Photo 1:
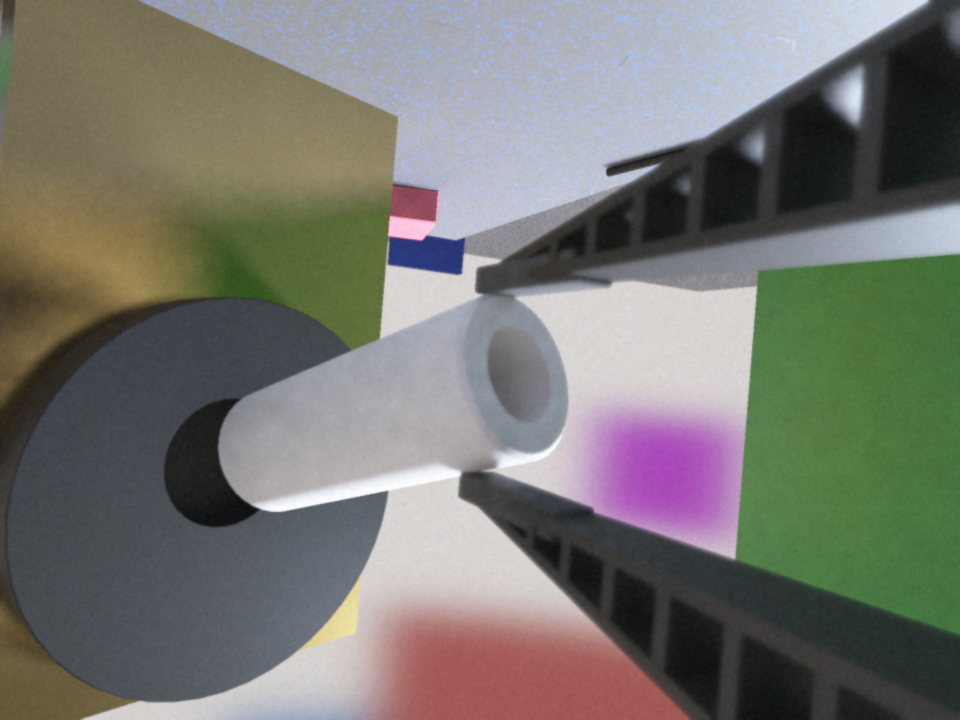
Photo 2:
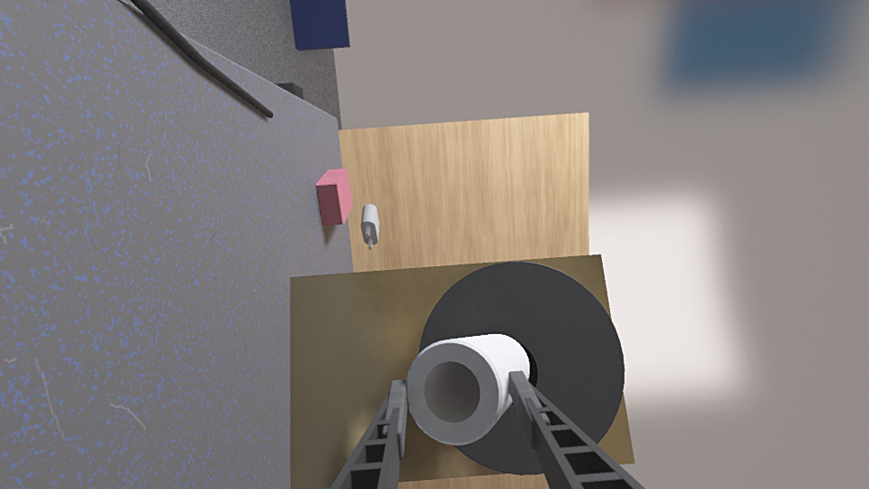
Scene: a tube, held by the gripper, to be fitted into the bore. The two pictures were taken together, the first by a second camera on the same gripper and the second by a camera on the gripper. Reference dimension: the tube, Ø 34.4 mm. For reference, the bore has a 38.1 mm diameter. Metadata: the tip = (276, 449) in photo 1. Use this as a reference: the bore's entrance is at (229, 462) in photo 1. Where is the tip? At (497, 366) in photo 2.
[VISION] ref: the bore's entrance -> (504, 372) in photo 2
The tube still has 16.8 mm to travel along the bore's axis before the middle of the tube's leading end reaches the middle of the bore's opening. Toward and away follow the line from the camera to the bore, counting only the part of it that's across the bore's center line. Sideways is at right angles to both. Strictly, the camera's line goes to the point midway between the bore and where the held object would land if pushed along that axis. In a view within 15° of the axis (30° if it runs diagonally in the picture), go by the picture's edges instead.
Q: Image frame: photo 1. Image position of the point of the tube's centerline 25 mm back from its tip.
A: (328, 433)
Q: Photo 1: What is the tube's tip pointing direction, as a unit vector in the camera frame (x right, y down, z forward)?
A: [-0.73, 0.25, 0.63]
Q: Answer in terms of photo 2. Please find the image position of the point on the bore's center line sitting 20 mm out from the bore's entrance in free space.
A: (510, 375)
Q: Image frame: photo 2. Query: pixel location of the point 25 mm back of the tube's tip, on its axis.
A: (488, 371)
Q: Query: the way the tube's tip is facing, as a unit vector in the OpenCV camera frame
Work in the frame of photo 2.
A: [0.31, 0.18, 0.93]
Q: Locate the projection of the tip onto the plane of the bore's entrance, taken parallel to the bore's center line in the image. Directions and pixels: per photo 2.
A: (492, 364)
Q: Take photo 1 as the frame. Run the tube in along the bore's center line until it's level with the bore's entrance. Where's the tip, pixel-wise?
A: (246, 441)
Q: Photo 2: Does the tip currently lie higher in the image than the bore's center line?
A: Yes
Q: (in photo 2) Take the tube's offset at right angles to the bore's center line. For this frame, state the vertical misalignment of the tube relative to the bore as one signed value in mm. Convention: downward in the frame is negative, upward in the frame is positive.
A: +4.3 mm
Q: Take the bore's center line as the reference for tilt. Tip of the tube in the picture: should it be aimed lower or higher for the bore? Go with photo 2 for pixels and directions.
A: lower
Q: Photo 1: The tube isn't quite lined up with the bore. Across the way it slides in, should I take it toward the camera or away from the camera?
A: toward
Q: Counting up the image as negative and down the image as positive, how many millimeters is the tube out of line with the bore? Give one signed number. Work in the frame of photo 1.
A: -7.4 mm
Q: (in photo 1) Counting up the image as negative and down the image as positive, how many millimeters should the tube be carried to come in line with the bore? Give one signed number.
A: +7.4 mm
